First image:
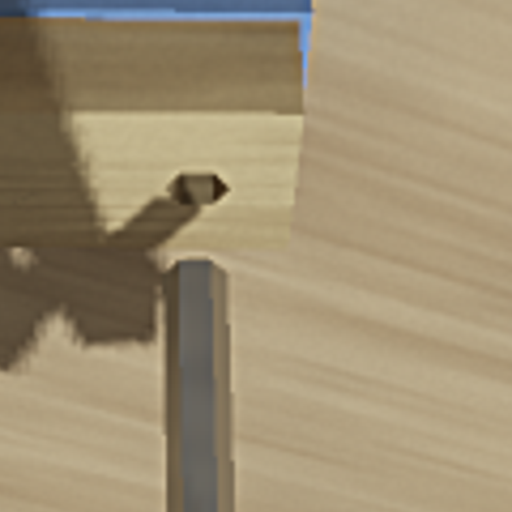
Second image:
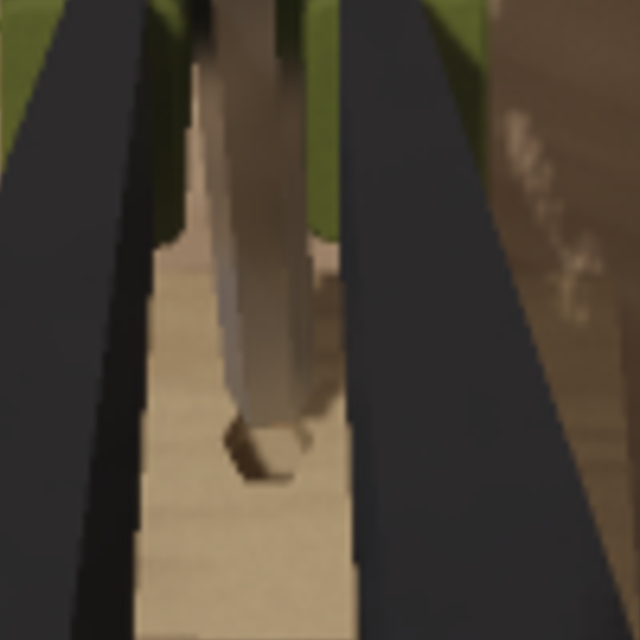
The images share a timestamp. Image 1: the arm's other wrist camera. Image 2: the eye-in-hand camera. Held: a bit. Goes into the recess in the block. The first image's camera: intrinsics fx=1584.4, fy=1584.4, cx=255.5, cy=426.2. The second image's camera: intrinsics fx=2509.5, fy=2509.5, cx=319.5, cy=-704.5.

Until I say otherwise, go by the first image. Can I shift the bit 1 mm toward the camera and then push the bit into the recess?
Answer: No. Tilt the bit's back end 3° toward the camera, pivoting on its tip. Then make that move, and slide it straight in.
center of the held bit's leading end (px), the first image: [195, 269]
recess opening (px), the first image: [197, 188]
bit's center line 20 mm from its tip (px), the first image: [199, 470]
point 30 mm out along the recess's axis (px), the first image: [199, 481]
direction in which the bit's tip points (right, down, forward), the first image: [-0.03, -0.94, 0.35]
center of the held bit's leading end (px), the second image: [270, 388]
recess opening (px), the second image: [267, 439]
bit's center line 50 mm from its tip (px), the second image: [249, 44]
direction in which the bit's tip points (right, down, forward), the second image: [0.01, 0.68, 0.73]
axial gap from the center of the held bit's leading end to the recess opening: 8 mm
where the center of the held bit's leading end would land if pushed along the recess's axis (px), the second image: [271, 426]
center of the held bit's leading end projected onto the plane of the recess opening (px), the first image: [194, 193]
